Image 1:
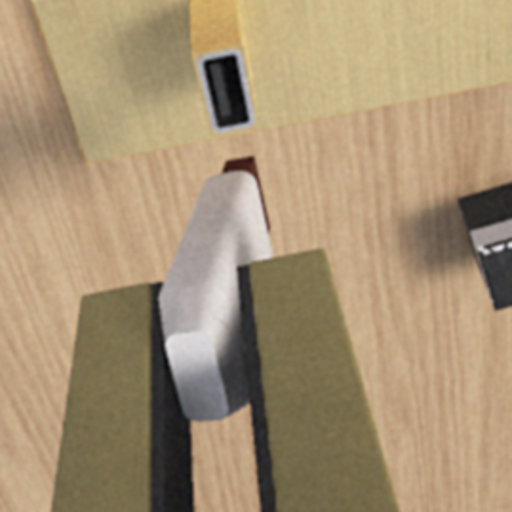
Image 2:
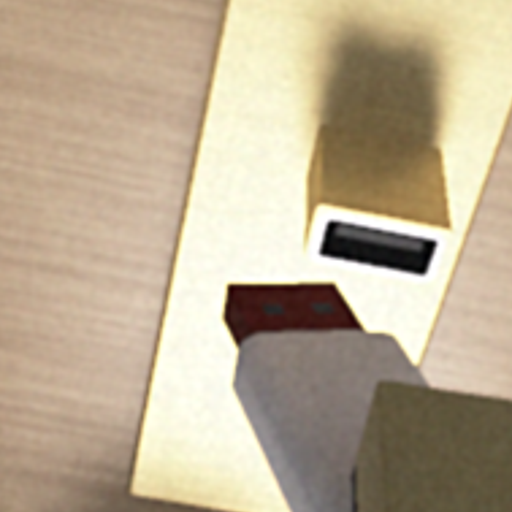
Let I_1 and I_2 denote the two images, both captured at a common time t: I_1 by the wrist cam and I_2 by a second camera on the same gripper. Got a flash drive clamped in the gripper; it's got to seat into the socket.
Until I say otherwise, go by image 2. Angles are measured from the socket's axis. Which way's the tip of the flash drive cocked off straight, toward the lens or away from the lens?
Away
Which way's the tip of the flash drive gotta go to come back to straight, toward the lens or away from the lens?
Toward
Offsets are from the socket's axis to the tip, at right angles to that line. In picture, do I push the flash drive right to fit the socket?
Yes
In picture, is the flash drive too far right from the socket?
No
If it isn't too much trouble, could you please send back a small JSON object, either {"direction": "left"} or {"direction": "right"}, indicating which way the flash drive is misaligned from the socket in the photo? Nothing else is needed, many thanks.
{"direction": "left"}
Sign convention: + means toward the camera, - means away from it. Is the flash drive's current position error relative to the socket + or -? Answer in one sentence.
The error is +.
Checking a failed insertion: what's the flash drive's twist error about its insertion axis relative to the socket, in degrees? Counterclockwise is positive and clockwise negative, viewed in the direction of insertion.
2°
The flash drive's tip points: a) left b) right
a
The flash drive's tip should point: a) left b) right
b
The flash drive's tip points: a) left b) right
a
